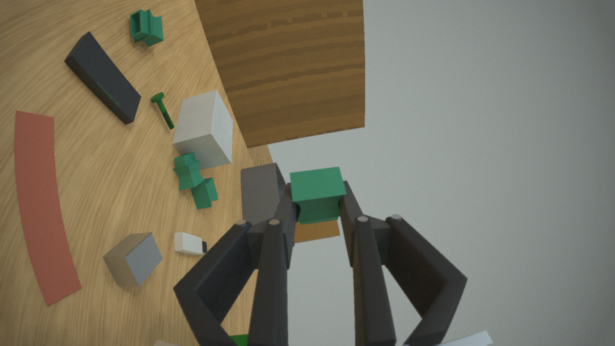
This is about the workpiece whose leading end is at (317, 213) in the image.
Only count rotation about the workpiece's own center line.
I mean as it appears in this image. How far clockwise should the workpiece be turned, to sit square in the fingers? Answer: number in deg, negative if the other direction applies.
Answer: 7
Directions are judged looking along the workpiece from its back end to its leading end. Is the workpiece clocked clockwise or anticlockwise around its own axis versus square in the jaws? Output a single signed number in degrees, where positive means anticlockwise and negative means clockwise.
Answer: 7
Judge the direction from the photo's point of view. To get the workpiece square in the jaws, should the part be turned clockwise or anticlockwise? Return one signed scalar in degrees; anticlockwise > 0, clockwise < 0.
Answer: -7
